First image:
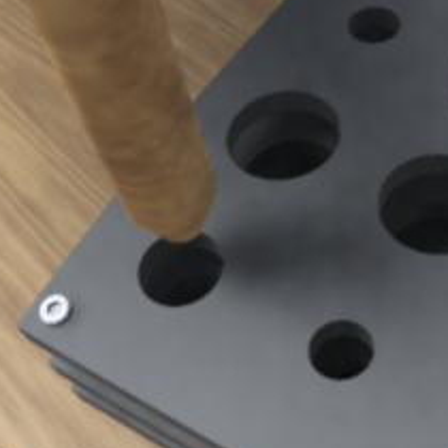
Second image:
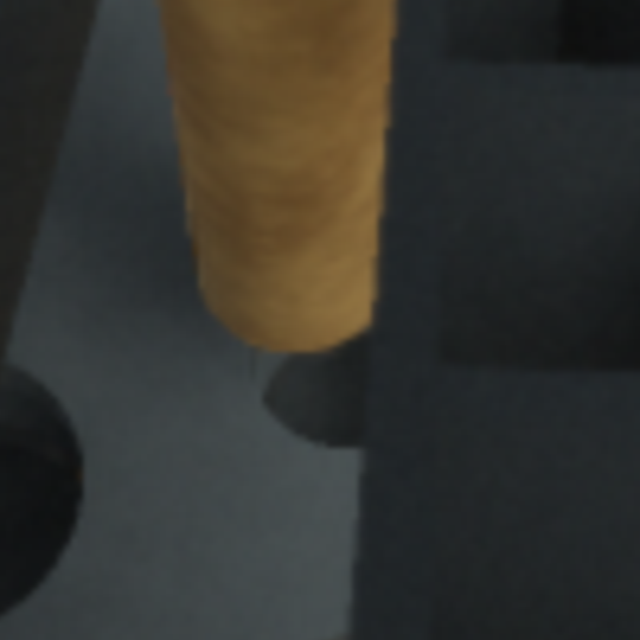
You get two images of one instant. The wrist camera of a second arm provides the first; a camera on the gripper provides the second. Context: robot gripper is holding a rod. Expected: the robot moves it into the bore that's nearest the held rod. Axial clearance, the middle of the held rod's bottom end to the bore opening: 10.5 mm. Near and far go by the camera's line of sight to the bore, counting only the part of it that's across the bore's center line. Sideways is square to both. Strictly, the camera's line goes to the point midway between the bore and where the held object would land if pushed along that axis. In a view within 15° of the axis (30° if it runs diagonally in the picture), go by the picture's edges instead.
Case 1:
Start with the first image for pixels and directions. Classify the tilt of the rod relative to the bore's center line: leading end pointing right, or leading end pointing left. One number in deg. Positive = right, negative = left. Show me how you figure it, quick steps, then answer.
Leading end at (182, 222)
30 mm back along its center line: (132, 101)
If it were straight, that would be at (132, 100)
The difference has a component of 0.3 px right
At about 7.67 px/mm, that's 0.3 / 7.67 = 0.0 mm
Its tail end leans asin(0.0 / 30) = 0° that way
So: 0
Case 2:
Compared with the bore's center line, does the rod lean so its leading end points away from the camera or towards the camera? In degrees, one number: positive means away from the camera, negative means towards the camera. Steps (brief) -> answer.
If it were straight, the rod would be seen about 36° from end-on
It's seen about 36° from end-on
Its tail end leans 36 - 36 = 0°
So: 0
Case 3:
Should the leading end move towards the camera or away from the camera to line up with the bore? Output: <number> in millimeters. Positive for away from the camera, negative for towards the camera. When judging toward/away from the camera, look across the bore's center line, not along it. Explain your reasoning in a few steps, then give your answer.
The first image: leading end at (182, 222), bore at (180, 267)
The second image: leading end at (301, 301), bore at (347, 352)
Let g be the gap along the axis, d the offset away from the first image's camera, and s the offset to the right in the first image
s ≈ 3.3 mm
In the first image it looks 6.5 mm out along the axis: 0.55 g + 0.83 d - 0.02 s = 6.5
In the second image it looks 3.8 mm out along the axis: 0.35 g - 0.89 d + 0.28 s = 3.8
Solving: g = 10.6 mm, d = 0.9 mm
So: -0.9
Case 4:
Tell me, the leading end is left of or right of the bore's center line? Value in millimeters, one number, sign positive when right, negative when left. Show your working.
Leading end at (182, 222), bore at (180, 267)
Gap along the axis ≈ 10.5 mm
Pushed straight in, it lands at (196, 255)
Its miss has a component of 19.5 px right
Scale that way ≈ 5.97 px/mm
Offset = 19.5 / 5.97 = 3.3 mm
So: 3.3
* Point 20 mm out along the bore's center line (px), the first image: (149, 201)
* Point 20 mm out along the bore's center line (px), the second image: (345, 250)
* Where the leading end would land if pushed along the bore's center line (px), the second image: (304, 352)
